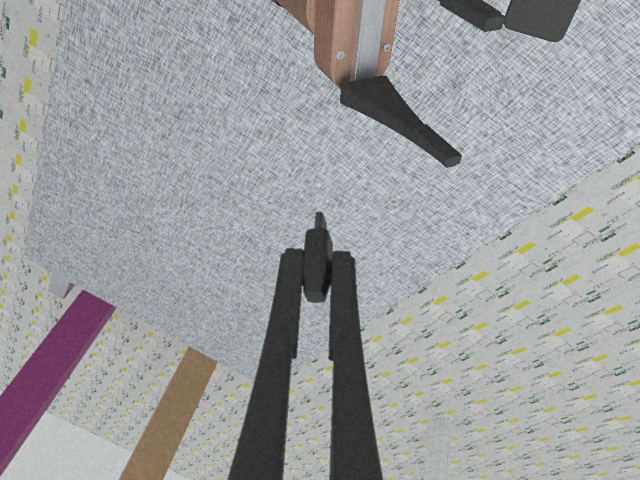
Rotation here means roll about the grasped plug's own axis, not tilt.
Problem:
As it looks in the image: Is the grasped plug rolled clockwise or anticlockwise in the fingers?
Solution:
anticlockwise

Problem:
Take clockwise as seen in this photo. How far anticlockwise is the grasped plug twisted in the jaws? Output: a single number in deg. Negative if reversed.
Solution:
13.1

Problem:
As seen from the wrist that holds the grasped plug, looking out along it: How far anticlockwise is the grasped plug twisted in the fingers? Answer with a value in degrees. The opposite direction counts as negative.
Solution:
13.1
